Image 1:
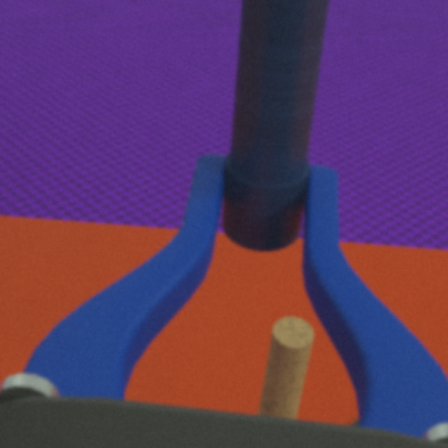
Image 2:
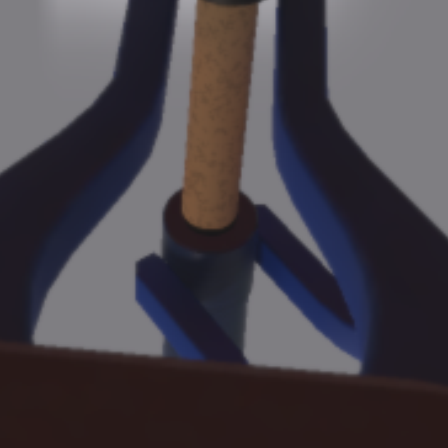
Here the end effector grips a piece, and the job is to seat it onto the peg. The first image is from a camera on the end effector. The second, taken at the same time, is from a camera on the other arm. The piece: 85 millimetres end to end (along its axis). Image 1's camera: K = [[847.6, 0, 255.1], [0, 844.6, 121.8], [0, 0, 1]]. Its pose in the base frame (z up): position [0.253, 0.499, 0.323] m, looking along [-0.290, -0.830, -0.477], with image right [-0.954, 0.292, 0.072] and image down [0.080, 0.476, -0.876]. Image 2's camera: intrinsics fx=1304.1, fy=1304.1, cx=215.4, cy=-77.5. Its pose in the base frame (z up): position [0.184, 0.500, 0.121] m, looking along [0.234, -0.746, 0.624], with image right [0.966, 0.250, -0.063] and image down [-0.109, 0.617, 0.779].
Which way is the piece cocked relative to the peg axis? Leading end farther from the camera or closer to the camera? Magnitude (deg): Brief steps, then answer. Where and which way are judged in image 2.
Leading end at (210, 215)
10 mm back along its center line: (207, 269)
If it were straight, that would be at (205, 270)
The difference has a component of 1.4 px farther from the camera
At about 6.13 px/mm, that's 1.4 / 6.13 = 0.2 mm
Its tail end leans asin(0.2 / 10) = 1° that way, so its leading end points closer to the camera
Answer: Closer, 1 degree
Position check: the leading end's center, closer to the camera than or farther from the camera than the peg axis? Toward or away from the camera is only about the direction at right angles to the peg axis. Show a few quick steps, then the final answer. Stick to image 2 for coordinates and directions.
Image 2: leading end at (210, 215), peg at (209, 208)
Image 1: leading end at (261, 226), peg at (293, 331)
Let g be the gap along the axis, d the offset away from image 2's camera, and s the offset to the right in image 2
s ≈ 0.2 mm
In image 2 it looks 0.8 mm out along the axis: 0.69 g - 0.72 d = 0.8
In image 1 it looks 13.9 mm out along the axis: 0.7 g + 0.5 d - 0.51 s = 13.9
Solving: g = 12.3 mm, d = 10.7 mm
Answer: Farther
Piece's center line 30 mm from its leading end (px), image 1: (280, 47)
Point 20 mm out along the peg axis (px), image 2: (199, 326)
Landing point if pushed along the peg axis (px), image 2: (216, 141)
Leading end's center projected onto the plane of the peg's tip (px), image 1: (251, 287)
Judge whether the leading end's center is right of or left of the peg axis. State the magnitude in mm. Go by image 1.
Left, 7.4 mm
